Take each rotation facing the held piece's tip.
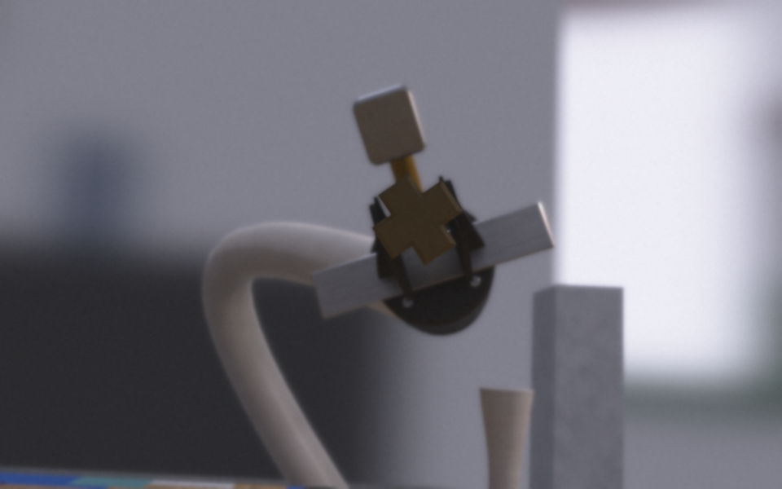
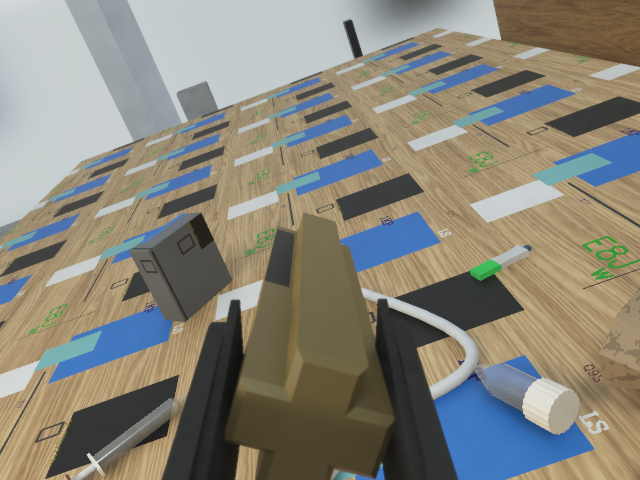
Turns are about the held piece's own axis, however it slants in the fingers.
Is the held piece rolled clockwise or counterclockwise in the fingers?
counterclockwise
